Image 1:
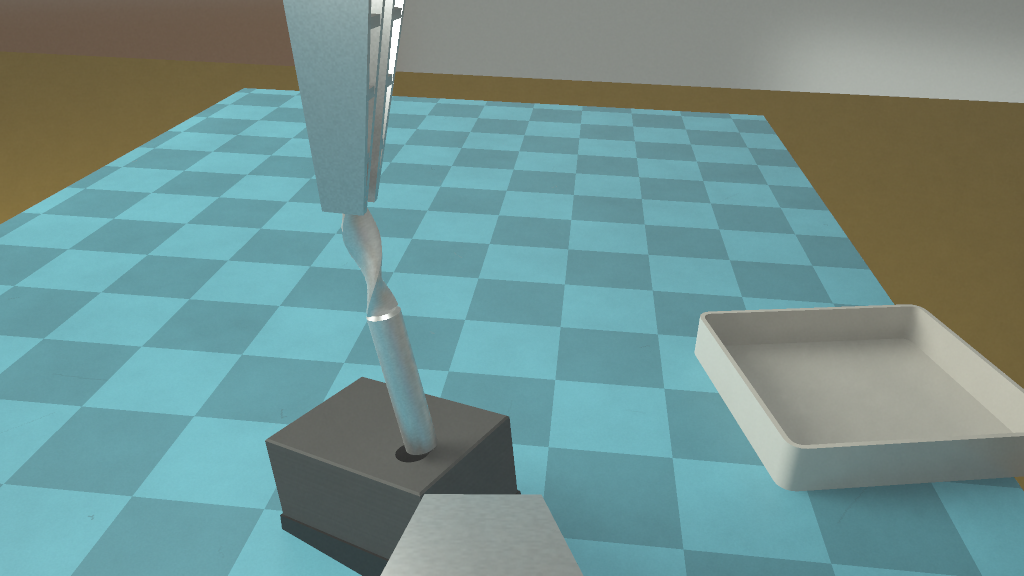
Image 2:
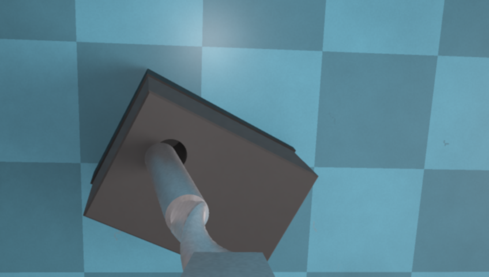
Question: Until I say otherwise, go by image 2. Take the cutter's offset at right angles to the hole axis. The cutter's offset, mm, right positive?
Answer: -4 mm
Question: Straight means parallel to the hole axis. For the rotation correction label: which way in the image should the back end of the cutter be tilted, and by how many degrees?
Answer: Left, 6°
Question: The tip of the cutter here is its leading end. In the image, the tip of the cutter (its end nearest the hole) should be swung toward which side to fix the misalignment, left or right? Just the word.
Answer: right
